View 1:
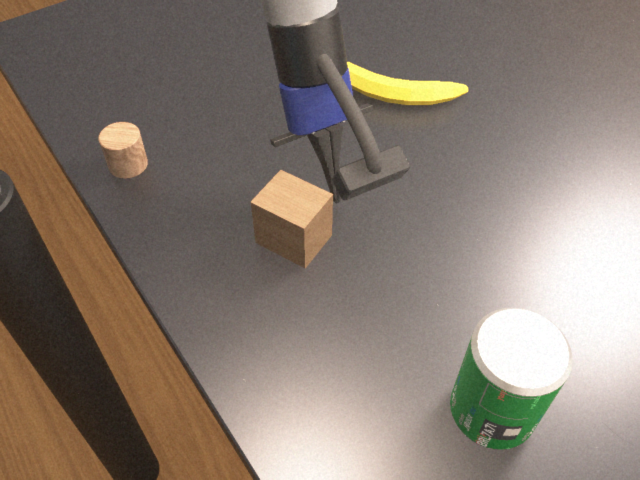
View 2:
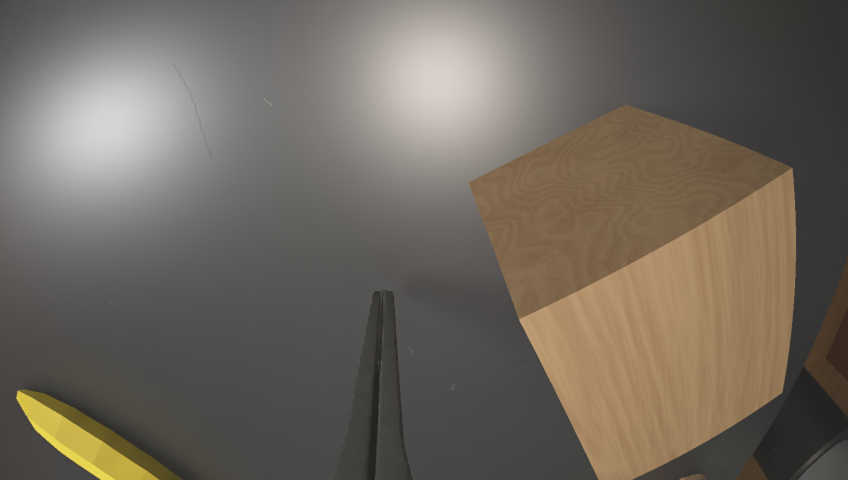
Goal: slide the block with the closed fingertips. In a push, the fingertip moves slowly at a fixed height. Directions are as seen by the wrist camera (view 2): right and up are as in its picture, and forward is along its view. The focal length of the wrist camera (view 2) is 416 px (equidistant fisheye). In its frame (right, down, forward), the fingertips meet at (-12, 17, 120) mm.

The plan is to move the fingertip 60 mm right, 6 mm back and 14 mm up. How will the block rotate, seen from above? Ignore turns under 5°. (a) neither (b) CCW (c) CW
a

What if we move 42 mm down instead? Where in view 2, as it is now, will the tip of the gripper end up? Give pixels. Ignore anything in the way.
(386, 428)
